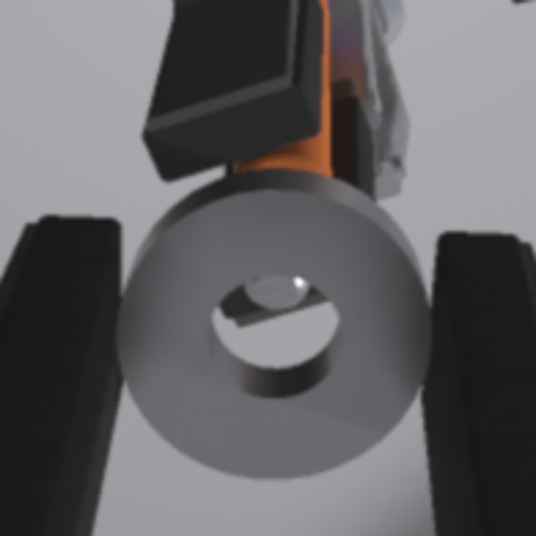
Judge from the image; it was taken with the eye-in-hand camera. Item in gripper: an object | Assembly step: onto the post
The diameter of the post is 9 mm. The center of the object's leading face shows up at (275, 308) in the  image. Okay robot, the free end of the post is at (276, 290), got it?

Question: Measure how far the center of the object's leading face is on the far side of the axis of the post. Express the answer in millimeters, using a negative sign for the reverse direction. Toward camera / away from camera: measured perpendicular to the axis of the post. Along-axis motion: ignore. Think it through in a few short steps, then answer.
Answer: Leading end at (275, 308), post at (276, 290)
Gap along the axis ≈ 15.9 mm
Pushed straight on, it lands at (280, 215)
Its miss has a component of 75.6 px towards the camera
Scale that way ≈ 6.06 px/mm
Offset = 75.6 / 6.06 = 12.5 mm
Final answer: -12.5
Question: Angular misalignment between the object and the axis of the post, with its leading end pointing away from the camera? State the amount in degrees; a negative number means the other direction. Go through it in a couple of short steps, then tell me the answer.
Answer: If it were straight, the object would be seen about 44° from end-on
It's seen about 35° from end-on
Its rear end leans 44 - 35 = 9° towards the camera, so its leading end points away from the camera
Final answer: 9
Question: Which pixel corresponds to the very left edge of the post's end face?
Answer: (253, 289)
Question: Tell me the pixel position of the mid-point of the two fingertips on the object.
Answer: (276, 312)
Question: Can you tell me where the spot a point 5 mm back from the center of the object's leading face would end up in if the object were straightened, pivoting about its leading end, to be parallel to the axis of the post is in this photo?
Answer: (274, 343)
